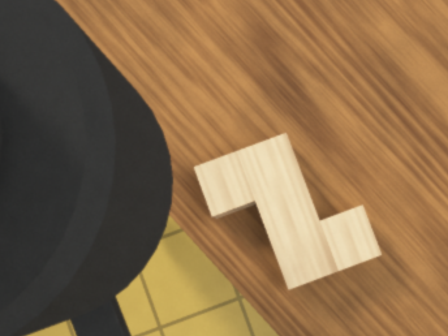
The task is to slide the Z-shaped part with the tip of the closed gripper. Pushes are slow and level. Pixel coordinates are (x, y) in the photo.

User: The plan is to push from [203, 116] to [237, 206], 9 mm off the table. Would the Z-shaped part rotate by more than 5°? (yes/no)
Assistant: yes
